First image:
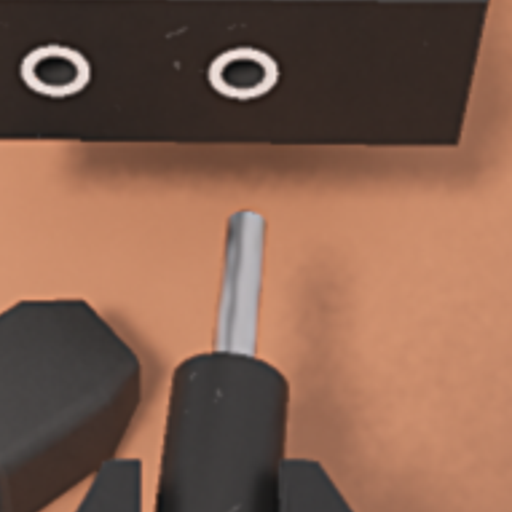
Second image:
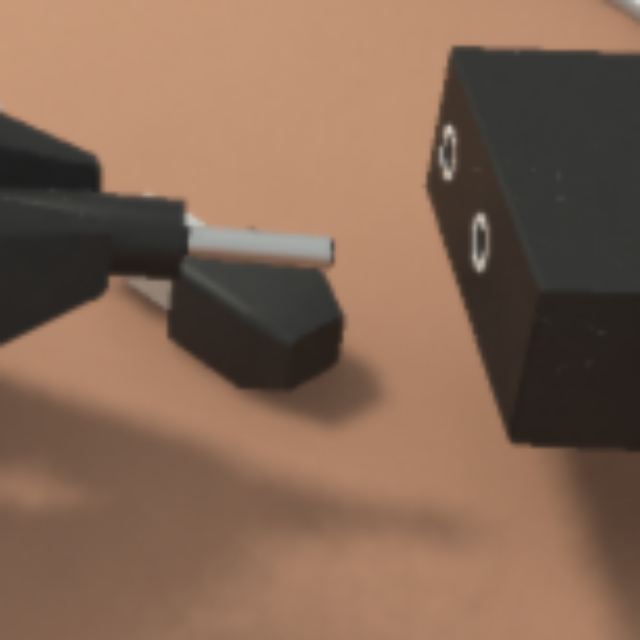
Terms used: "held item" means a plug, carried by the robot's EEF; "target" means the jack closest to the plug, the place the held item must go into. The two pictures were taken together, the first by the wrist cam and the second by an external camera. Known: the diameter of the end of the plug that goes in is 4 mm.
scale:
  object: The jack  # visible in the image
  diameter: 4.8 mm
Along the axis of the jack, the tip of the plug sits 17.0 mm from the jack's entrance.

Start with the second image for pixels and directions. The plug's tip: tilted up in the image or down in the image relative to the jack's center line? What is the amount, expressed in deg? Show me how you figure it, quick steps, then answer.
Tip at [334, 253]
20 mm back along its center line: [166, 239]
If it were straight, that would be at [167, 247]
The difference has a component of 7.8 px up in the image
At about 8.23 px/mm, that's 7.8 / 8.23 = 0.9 mm
Its back end leans asin(0.9 / 20) = 3° that way, so its tip points down in the image
So: 3° down
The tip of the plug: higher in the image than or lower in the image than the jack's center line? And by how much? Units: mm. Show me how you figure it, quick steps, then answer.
Tip at [334, 253], jack at [480, 242]
Gap along the axis ≈ 17.0 mm
Pushed straight in, it lands at [476, 259]
Its miss has a component of 17.6 px down in the image
Scale that way ≈ 8.34 px/mm
Offset = 17.6 / 8.34 = 2.1 mm
So: 2.1 mm lower
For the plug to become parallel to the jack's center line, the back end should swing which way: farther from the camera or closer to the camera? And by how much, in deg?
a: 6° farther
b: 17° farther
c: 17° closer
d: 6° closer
d
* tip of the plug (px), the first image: [247, 219]
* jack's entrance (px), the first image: [243, 73]
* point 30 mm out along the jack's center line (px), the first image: [254, 316]
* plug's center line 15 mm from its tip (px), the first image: [233, 355]
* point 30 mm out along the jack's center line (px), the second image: [228, 232]
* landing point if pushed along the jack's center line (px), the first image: [241, 91]
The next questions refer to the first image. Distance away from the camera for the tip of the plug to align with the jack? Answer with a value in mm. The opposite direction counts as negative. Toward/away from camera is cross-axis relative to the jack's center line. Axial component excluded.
-2.6
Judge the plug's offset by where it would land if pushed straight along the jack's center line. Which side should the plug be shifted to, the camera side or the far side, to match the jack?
The camera side, 2.6 mm.
